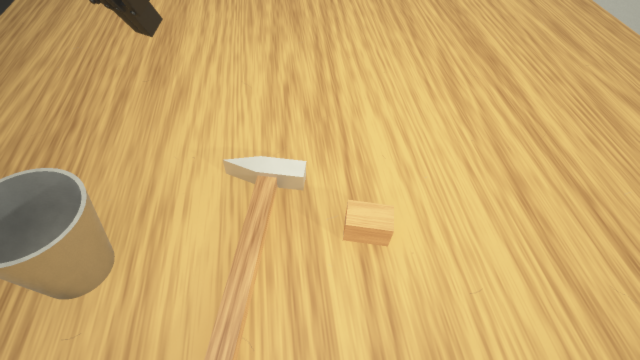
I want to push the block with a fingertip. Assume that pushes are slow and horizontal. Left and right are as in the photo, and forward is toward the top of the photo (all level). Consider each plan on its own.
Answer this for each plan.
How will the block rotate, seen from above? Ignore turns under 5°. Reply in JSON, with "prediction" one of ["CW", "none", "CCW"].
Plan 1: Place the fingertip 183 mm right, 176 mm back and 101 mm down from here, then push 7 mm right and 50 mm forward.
{"prediction": "CW"}
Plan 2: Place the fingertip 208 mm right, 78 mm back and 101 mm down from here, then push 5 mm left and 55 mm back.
{"prediction": "CW"}
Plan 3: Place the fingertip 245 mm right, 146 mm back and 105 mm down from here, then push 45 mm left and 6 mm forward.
{"prediction": "CW"}
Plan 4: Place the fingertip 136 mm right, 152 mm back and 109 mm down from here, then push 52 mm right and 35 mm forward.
{"prediction": "CW"}
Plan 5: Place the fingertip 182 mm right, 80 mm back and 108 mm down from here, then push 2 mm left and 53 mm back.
{"prediction": "CCW"}
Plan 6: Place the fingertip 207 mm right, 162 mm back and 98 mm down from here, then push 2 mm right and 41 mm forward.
{"prediction": "CCW"}
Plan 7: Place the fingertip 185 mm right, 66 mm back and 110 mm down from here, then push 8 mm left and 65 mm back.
{"prediction": "CCW"}
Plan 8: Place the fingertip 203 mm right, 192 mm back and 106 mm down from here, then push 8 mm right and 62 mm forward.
{"prediction": "CCW"}
